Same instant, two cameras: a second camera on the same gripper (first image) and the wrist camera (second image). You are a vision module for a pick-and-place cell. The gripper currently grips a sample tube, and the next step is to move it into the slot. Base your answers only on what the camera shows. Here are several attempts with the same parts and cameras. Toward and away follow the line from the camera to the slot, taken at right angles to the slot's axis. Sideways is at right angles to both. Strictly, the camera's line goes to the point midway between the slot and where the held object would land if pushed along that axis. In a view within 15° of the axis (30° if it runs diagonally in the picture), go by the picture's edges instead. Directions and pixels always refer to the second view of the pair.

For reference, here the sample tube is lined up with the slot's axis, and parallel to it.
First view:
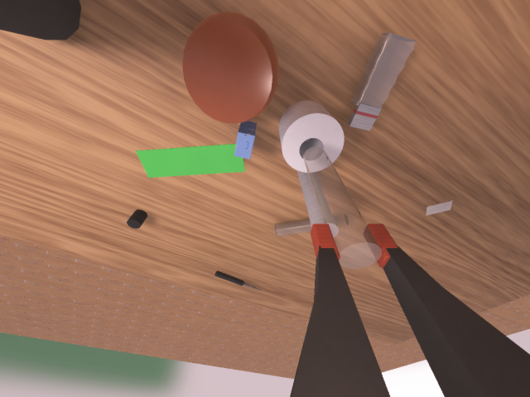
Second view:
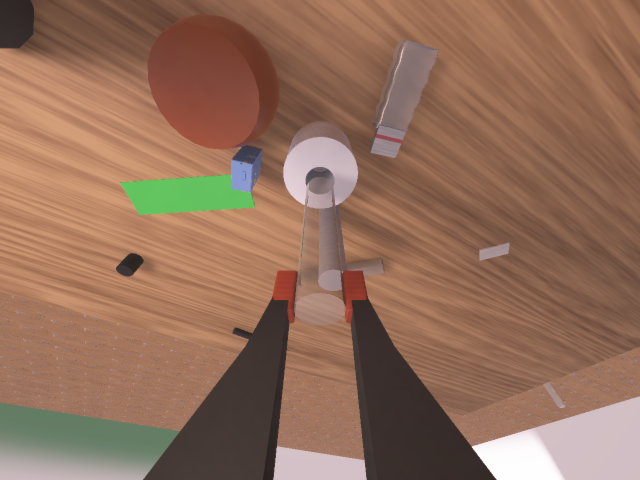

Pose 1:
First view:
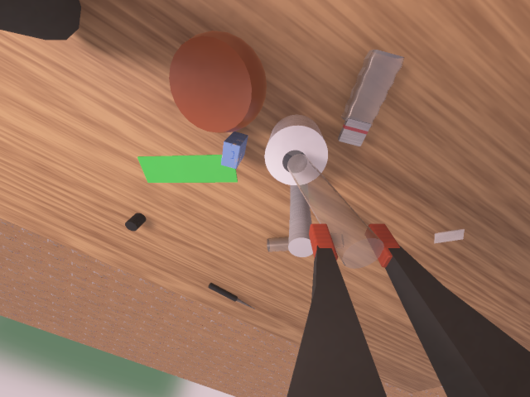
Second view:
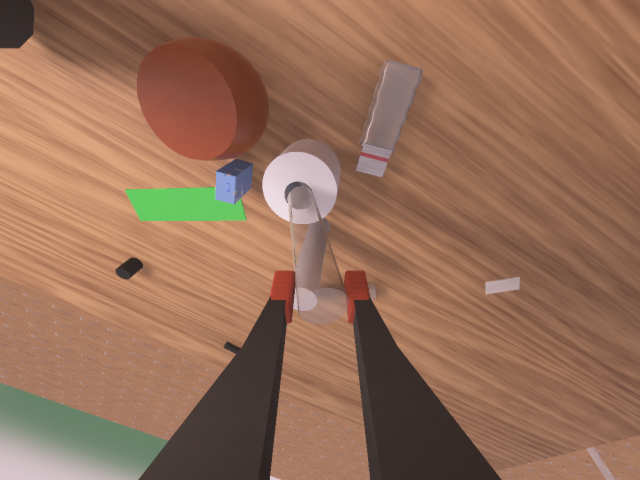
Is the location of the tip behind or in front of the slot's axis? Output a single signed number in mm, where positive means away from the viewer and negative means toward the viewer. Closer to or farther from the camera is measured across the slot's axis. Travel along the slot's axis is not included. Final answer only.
-1.7
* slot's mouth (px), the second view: (298, 196)
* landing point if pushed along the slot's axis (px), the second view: (302, 195)
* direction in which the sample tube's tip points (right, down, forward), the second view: [-0.15, -0.53, 0.83]

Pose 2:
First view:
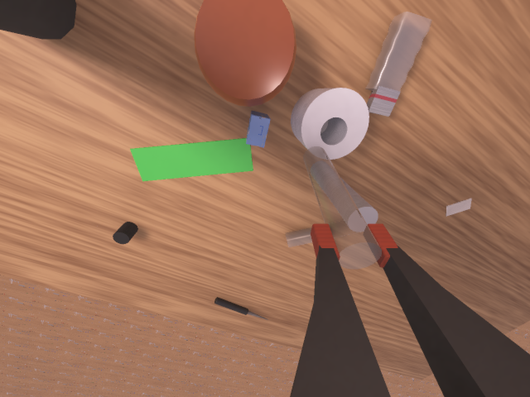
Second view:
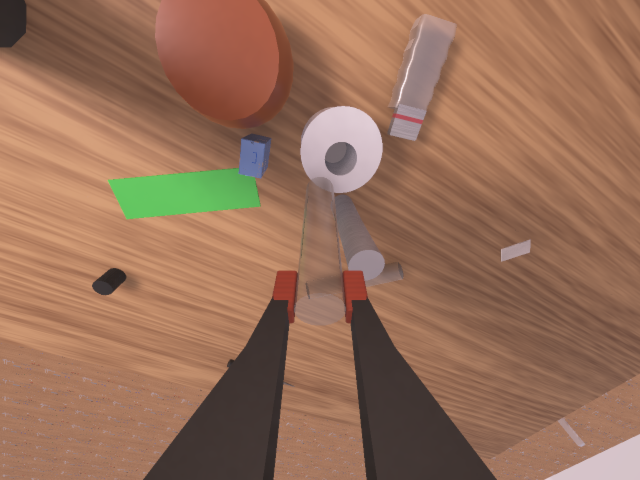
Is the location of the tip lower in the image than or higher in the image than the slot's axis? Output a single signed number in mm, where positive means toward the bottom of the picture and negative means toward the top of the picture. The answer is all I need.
22.8
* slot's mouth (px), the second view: (340, 159)
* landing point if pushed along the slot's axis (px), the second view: (319, 188)
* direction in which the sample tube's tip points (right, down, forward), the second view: [0.00, -0.60, 0.80]

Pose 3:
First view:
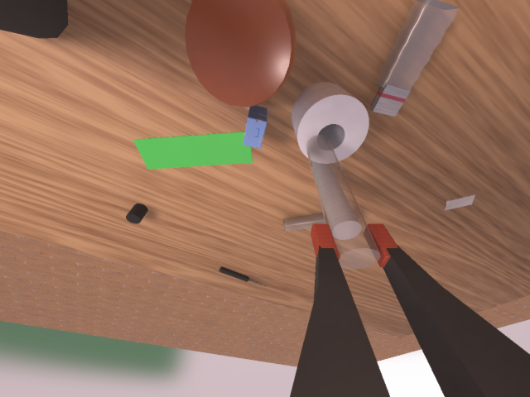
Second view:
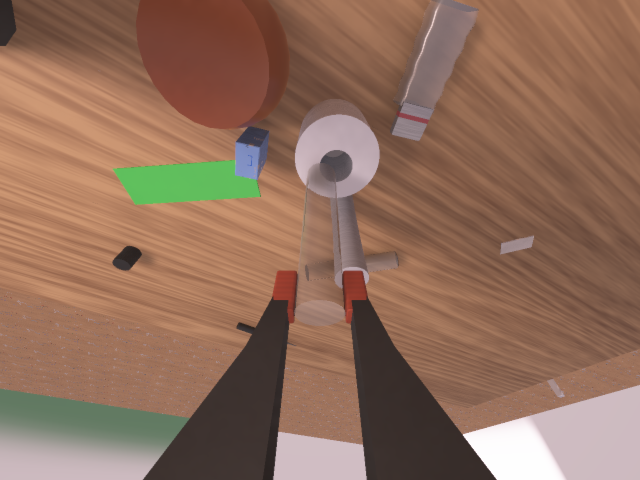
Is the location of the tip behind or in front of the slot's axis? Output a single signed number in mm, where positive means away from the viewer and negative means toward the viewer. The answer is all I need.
5.8
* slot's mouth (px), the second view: (336, 166)
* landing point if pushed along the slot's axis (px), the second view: (321, 174)
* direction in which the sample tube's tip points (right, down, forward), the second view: [0.01, -0.70, 0.72]
